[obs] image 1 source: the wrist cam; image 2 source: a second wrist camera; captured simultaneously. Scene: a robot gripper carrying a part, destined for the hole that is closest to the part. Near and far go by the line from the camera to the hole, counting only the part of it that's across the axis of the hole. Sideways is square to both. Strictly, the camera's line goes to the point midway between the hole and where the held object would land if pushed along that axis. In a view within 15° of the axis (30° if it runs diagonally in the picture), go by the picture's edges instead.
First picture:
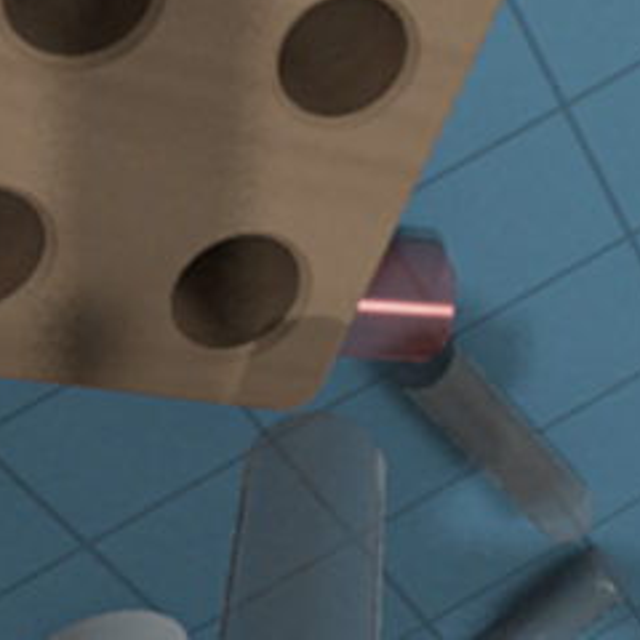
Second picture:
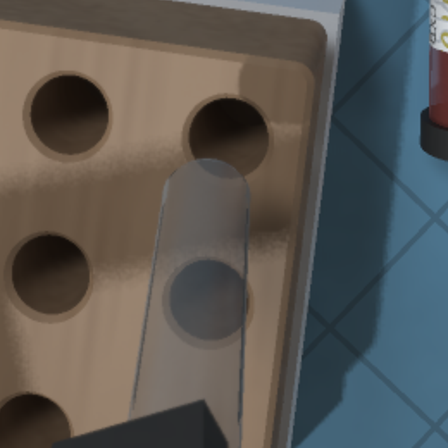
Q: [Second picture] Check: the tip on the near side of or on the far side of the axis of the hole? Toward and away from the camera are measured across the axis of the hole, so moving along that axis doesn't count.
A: Near side
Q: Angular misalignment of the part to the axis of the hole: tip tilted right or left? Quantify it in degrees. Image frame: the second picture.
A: 14.6° left
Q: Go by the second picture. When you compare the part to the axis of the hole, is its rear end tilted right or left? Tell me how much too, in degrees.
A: 14.6° right
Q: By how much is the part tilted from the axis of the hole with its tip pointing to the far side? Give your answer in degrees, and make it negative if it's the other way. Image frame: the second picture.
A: -16.4
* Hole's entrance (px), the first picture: [239, 298]
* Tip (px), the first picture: [315, 462]
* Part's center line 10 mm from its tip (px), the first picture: [306, 554]
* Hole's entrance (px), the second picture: [227, 140]
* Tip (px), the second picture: [207, 190]
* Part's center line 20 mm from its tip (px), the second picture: [195, 314]
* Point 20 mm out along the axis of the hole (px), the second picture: [203, 188]
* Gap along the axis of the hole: 22.3 mm
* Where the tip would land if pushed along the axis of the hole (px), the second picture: [233, 136]
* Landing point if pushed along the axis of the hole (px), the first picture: [243, 306]
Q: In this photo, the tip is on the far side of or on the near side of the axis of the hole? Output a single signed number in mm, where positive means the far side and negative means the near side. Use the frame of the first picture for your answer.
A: 1.1
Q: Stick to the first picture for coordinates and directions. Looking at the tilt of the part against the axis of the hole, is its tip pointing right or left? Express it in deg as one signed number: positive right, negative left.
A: 20.5
